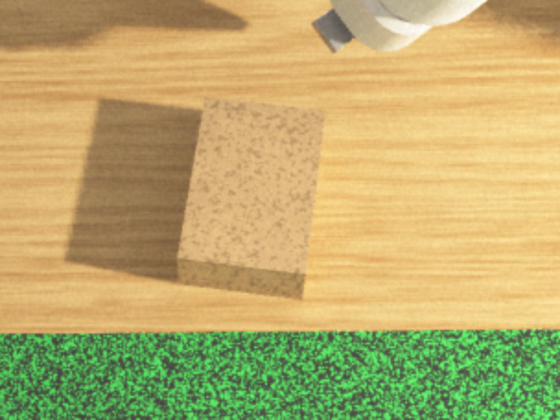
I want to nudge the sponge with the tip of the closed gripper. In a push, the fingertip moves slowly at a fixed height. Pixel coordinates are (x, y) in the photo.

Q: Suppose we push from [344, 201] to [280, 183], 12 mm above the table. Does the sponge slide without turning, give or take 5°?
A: No
